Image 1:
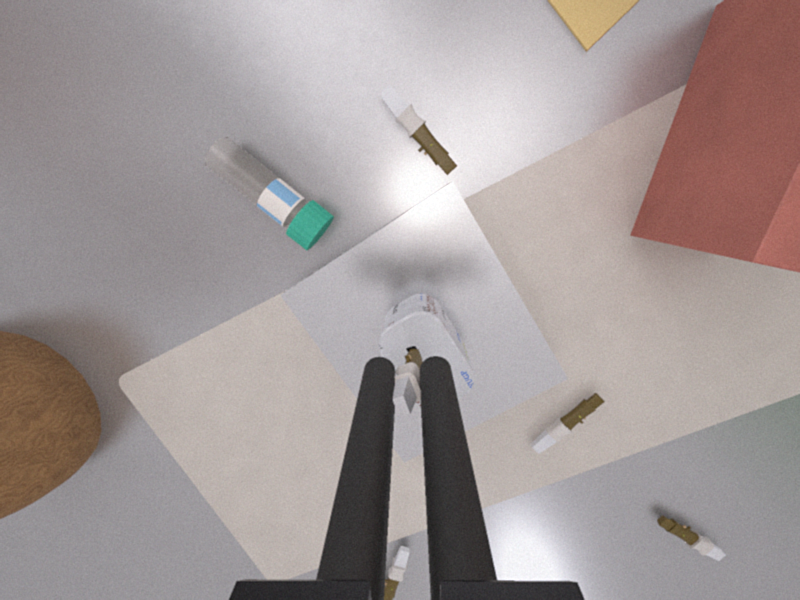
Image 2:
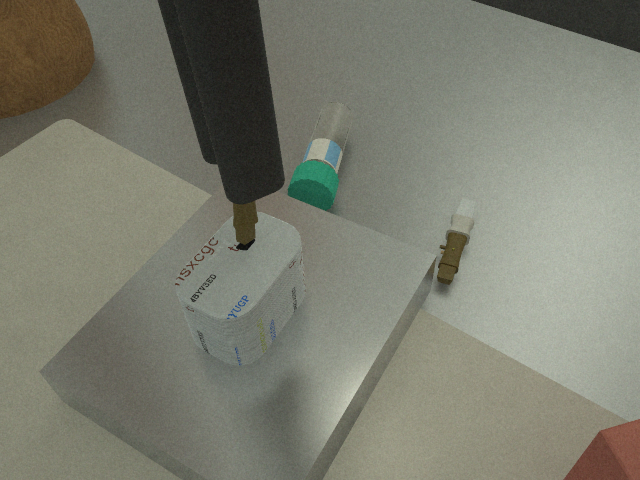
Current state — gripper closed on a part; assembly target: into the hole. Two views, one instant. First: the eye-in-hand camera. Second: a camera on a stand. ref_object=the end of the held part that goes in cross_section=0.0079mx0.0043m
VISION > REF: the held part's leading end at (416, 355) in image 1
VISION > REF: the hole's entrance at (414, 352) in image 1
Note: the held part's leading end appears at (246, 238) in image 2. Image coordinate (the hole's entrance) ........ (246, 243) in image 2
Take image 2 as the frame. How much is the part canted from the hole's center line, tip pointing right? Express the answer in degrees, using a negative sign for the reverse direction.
-5
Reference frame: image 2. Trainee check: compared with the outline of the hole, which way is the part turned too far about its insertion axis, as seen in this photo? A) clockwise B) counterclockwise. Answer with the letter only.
A
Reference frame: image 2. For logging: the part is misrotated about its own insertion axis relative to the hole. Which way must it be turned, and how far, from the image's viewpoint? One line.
counterclockwise 11 degrees
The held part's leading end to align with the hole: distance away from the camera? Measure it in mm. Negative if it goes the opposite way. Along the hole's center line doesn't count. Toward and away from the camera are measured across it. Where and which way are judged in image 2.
+1.2
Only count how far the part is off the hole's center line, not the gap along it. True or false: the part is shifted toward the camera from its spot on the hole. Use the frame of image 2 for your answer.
True
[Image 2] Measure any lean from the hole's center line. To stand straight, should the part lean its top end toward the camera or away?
toward
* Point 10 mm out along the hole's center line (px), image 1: (413, 361)
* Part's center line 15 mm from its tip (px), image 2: (244, 209)
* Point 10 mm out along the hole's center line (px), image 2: (242, 226)
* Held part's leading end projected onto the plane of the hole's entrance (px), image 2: (248, 245)
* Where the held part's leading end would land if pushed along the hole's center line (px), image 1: (416, 352)
